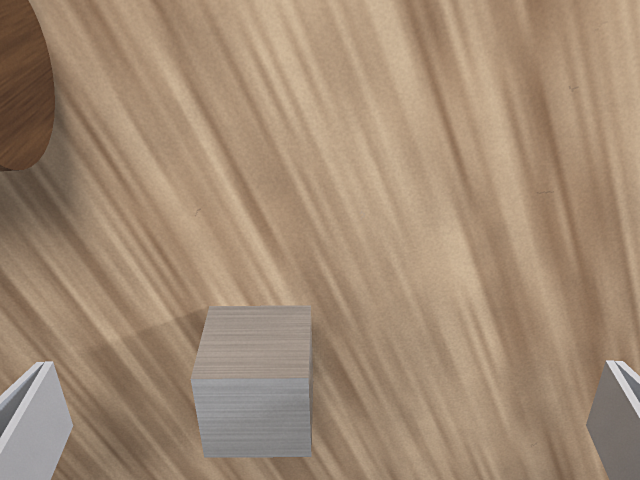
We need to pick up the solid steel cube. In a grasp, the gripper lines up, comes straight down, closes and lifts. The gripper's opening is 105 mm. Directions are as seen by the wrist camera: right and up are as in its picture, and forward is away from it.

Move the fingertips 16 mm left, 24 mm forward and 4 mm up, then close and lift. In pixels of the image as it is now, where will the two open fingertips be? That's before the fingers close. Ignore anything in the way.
(37, 353) and (481, 352)

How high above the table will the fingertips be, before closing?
21 mm

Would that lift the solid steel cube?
Yes.

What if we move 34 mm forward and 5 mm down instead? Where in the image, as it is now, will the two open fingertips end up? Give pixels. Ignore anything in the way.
(118, 382) and (536, 381)
